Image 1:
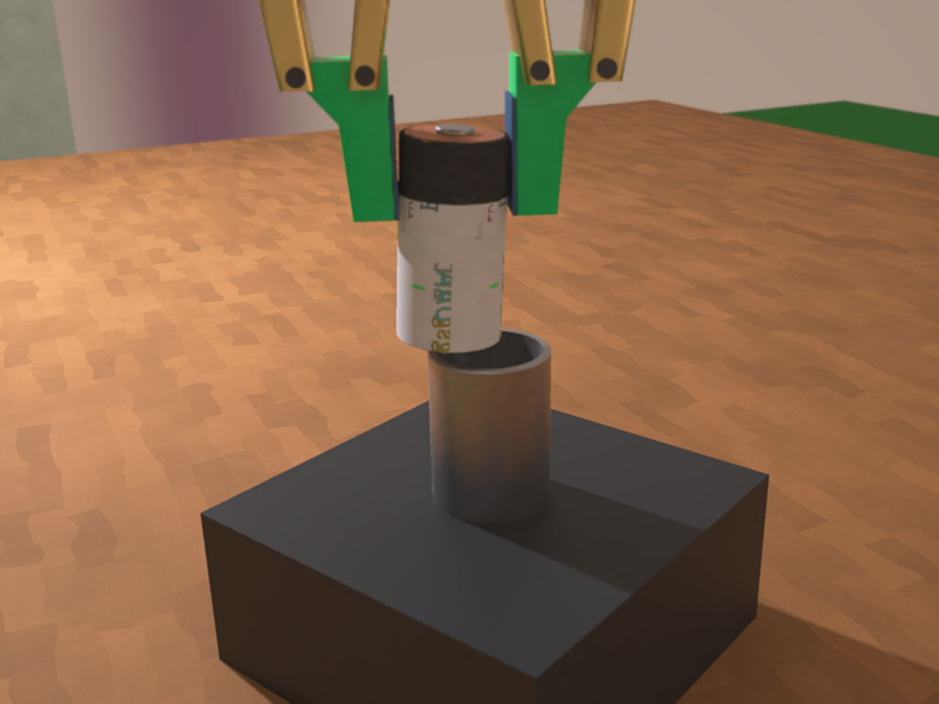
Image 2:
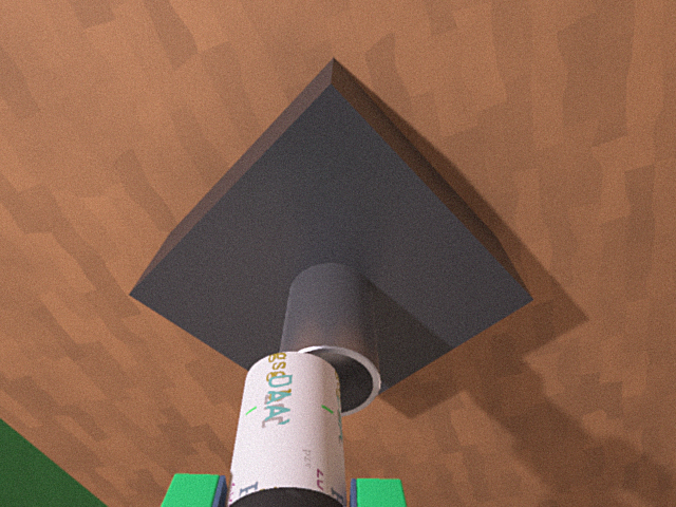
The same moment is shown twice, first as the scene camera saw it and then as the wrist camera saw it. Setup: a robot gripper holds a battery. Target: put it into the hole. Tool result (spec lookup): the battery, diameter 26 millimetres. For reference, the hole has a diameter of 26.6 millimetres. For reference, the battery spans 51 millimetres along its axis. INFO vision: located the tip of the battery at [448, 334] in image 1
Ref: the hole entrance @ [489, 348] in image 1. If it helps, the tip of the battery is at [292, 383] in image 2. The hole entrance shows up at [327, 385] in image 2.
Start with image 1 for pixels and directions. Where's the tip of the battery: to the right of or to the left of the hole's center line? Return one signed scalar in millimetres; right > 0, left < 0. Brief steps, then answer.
Leading end at [448, 334], hole at [489, 348]
Gap along the axis ≈ 2.9 mm
Pushed straight in, it lands at [449, 345]
Its miss has a component of 39.9 px left
Scale that way ≈ 4.02 px/mm
Offset = 39.9 / 4.02 = 9.9 mm
=> -9.9
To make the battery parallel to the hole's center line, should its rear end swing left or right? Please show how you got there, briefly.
Leading end at [448, 334]
50 mm back along its center line: [454, 132]
If it were straight, that would be at [442, 132]
The difference has a component of 12.3 px right
At about 4.31 px/mm, that's 12.3 / 4.31 = 2.9 mm
Its rear end leans asin(2.9 / 50) = 3° that way, so its leading end points left
=> left
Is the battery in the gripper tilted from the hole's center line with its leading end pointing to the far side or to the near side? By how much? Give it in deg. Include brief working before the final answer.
If it were straight, the battery would be seen about 70° from end-on
It's seen about 70° from end-on
Its rear end leans 70 - 70 = 0°
=> 0 degrees
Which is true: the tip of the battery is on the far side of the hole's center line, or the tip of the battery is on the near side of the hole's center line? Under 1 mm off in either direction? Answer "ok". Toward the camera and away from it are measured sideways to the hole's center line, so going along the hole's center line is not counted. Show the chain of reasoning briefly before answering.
Image 1: leading end at [448, 334], hole at [489, 348]
Image 2: leading end at [292, 383], hole at [327, 385]
Let g be the gap along the axis, d the offset away from image 1's camera, and s the offset to the right in image 1
s ≈ -9.9 mm
In image 1 it looks 3.7 mm out along the axis: 0.93 g + 0.36 d + 0.01 s = 3.7
In image 2 it looks -0.1 mm out along the axis: 0.77 g - 0.64 d + 0.04 s = -0.1
Solving: g = 2.9 mm, d = 3.0 mm
=> far side
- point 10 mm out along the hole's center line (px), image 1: [488, 310]
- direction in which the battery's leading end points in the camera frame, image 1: [-0.04, 0.93, 0.36]
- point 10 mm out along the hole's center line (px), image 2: [326, 414]
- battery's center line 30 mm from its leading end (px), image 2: [287, 491]
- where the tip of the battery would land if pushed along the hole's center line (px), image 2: [293, 375]
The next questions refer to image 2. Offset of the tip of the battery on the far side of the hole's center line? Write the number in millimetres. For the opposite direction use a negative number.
-3.0
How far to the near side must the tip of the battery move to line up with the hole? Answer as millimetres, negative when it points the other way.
-3.0
